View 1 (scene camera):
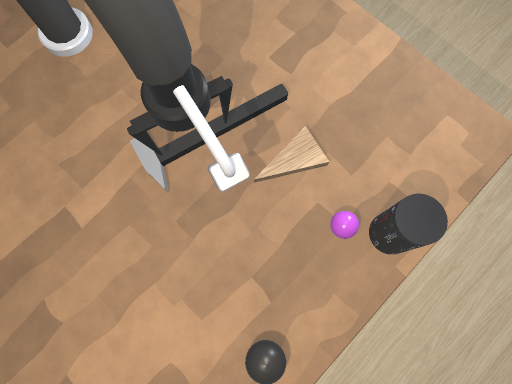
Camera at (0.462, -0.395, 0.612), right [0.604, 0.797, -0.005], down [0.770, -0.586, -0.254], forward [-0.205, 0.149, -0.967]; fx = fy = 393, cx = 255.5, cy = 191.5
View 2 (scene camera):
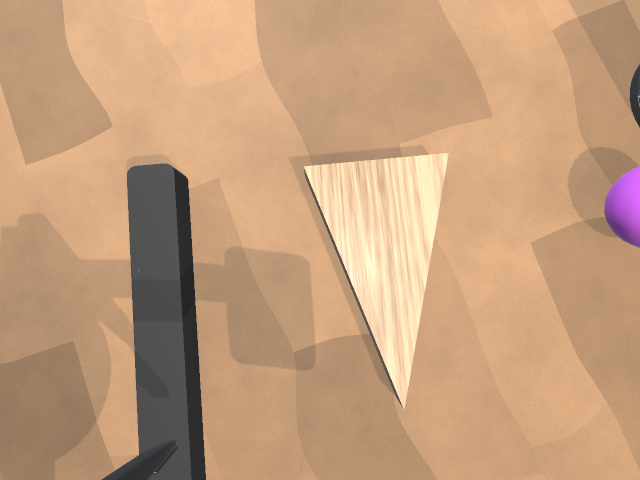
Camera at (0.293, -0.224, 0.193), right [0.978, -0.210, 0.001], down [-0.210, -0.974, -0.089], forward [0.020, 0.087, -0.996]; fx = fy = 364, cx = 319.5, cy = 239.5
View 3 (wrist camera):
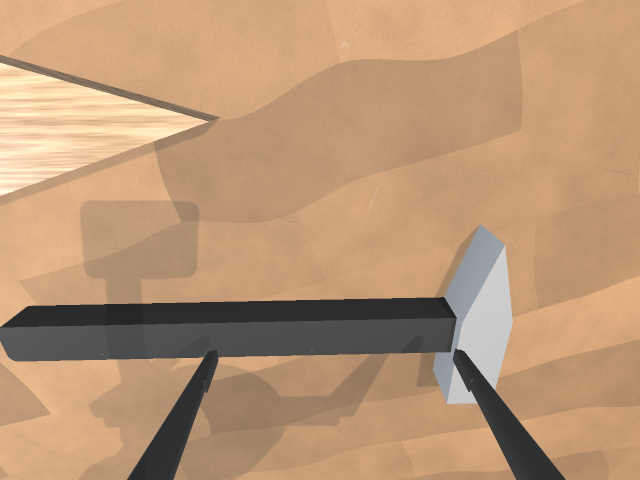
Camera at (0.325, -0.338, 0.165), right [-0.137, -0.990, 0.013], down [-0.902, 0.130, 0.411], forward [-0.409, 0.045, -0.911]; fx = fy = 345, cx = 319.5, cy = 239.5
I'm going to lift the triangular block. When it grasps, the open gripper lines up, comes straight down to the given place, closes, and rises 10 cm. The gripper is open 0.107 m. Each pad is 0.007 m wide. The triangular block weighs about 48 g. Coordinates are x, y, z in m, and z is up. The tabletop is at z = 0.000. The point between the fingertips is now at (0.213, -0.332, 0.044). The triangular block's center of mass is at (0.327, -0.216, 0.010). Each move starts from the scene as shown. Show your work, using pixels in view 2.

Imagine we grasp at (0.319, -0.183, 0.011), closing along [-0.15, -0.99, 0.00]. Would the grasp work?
Open fingertips: (344, 82) and (360, 288)
Their height above the table: 0.011 m
Way in: a finger hits the triangular block at (368, 290).
Answer: No

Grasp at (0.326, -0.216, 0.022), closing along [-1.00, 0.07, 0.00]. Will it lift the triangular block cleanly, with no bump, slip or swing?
Open fingertips: (272, 255) and (496, 224)
Their height above the table: 0.022 m
Way in: clear.
Between the pads: nothing. They close 0.003 m short of it.
Answer: No.

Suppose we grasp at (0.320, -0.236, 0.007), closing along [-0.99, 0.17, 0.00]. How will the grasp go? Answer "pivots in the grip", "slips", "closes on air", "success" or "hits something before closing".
Open fingertips: (270, 289) and (481, 279)
Their height above the table: 0.007 m
Way in: clear.
The fingers overlap it by 0.012 m from their tips.
Width at the pads: 0.035 m
Once gripped, the pads press on it about 15° from head-on.
Weight: about 48 g
Center of mass: (381, 241), 0.021 m horizontally from the middle of where it's gripped
The pads can hold that.
Answer: success
